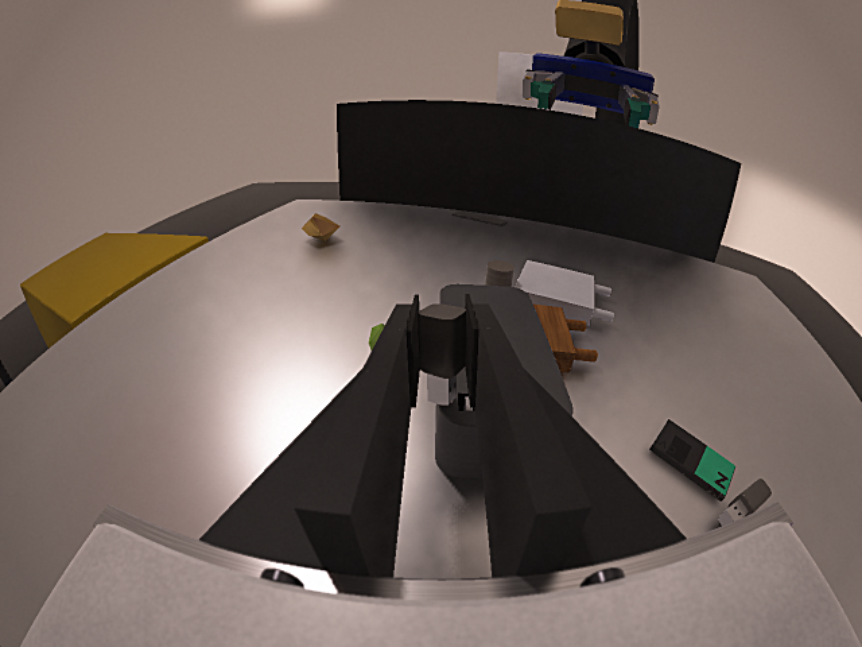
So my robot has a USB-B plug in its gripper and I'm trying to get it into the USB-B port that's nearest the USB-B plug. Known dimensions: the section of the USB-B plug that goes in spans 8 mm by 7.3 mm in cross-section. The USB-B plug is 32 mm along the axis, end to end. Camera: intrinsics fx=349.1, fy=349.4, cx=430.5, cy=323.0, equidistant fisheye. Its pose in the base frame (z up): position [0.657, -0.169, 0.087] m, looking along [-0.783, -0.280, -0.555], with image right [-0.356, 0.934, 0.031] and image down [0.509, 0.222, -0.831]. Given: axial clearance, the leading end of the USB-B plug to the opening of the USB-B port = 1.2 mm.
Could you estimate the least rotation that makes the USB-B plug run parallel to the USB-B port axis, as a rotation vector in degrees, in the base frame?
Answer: [-7, 10, 0]
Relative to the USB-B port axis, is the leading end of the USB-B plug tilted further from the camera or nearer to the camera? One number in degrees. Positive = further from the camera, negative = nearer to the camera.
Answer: -11
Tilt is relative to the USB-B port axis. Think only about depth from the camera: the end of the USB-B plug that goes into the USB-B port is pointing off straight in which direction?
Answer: Toward the camera
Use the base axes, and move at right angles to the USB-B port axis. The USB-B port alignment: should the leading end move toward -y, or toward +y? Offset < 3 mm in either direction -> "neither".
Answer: +y
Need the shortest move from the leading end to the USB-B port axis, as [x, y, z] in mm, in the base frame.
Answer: [-2.9, 8.7, 0.0]
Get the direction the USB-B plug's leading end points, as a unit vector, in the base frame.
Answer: [0.17, 0.12, -0.98]
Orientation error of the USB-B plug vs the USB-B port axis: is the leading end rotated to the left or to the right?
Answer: right
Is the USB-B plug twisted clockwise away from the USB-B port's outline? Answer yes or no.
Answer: Yes
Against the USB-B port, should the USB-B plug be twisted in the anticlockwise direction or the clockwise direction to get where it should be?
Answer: anticlockwise
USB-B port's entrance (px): (469, 402)
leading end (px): (442, 398)
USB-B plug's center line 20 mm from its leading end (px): (442, 346)
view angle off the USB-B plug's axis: 55 degrees
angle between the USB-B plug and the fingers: 90 degrees
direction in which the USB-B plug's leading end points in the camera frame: [0.02, 0.93, 0.38]
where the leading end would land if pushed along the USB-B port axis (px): (442, 401)
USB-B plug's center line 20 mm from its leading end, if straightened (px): (446, 353)
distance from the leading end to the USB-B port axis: 9 mm
